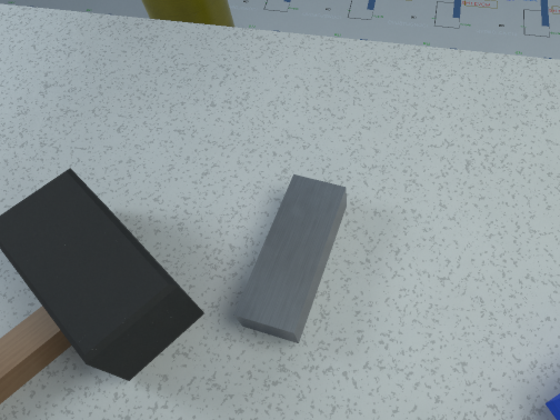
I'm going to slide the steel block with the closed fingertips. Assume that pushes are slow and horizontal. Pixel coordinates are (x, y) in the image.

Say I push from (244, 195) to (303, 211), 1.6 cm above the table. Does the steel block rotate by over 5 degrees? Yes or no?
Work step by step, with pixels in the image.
In the image, it goes mostly right.
The center of mass is at (296, 254).
The push's line passes above the center of mass.
Pushing right, above the center of mass, turns it clockwise.
Answer: Yes
